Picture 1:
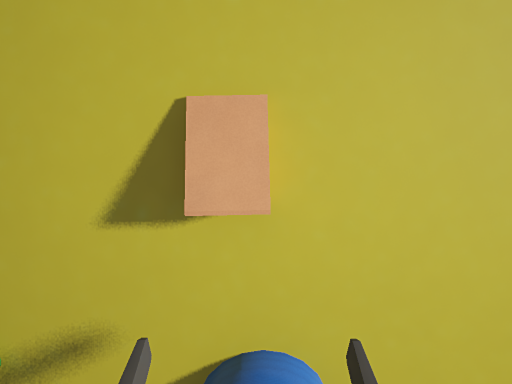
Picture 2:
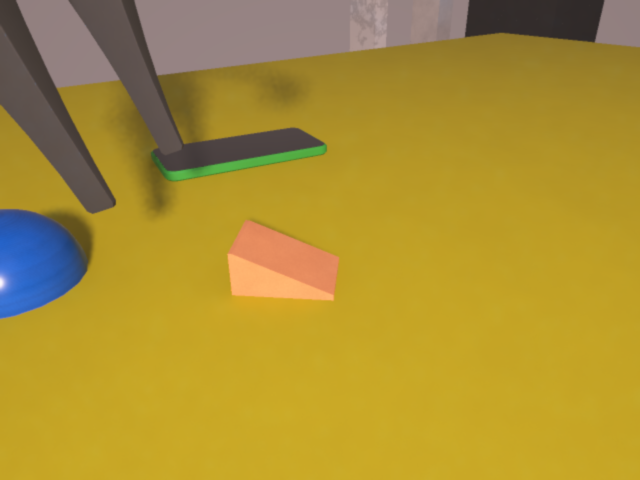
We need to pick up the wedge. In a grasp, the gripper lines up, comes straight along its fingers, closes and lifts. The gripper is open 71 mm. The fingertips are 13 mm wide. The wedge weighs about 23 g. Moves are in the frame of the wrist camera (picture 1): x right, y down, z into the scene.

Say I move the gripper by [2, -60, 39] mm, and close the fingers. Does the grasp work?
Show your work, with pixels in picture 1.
Open fingertips: [178, 182] and [330, 184]
Their height above the table: 7 mm
Way in: clear.
The fingers overlap it by 19 mm from their tips.
Width at the pads: 37 mm
Once gripped, the pads press on it head-on.
Weight: about 23 g
Center of mass: [228, 166]
The pads can hold that.
Answer: Yes.
